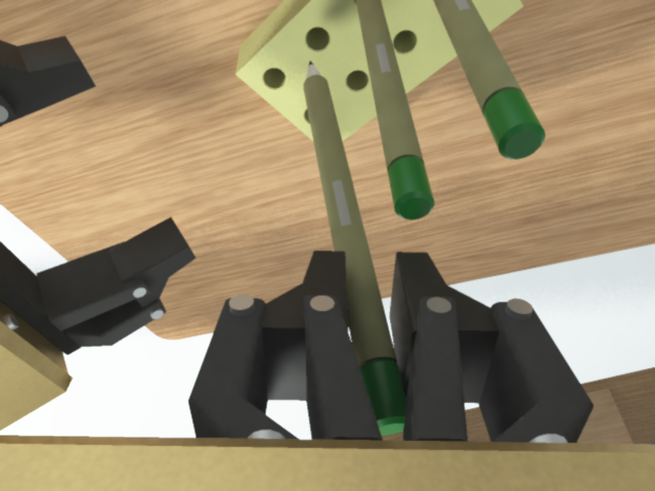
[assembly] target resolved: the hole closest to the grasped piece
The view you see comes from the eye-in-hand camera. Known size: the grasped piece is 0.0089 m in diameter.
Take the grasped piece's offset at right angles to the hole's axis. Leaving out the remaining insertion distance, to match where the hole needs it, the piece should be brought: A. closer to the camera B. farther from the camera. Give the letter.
B
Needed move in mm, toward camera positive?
-1.3 mm
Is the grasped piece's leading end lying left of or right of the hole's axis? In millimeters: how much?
left, 3.2 mm
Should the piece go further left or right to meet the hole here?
right
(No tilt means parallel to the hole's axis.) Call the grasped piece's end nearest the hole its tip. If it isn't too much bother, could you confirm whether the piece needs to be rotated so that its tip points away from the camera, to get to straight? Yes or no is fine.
Yes
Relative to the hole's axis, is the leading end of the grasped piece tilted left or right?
left
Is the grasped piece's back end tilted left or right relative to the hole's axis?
right
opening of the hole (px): (317, 39)
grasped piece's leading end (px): (310, 62)
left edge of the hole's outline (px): (305, 39)
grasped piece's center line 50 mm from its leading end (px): (329, 150)
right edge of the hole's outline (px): (329, 39)
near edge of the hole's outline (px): (317, 27)
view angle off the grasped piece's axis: 31°
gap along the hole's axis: 20.0 mm
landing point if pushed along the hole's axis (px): (309, 36)
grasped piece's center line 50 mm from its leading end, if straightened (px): (313, 145)
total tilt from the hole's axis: 6°
